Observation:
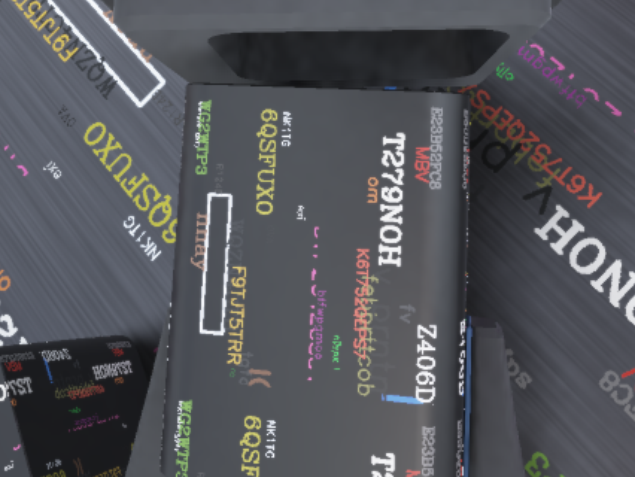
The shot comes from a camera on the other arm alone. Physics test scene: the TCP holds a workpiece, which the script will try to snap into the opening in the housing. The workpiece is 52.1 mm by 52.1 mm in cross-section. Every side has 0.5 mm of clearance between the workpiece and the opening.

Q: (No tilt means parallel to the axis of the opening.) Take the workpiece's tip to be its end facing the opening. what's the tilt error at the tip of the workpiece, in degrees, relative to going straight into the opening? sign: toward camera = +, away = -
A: +5°

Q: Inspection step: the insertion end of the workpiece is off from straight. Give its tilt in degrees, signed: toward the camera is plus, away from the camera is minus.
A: 5°

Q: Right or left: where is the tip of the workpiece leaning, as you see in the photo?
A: right

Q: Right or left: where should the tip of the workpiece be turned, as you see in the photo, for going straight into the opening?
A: left

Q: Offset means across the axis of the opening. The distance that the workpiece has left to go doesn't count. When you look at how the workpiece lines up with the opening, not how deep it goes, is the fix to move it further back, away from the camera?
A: No

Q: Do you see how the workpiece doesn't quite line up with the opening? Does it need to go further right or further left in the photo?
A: It needs to go further right.

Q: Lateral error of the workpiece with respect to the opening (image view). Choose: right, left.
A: Left

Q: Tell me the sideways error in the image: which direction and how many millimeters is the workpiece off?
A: Left, 3.2 mm
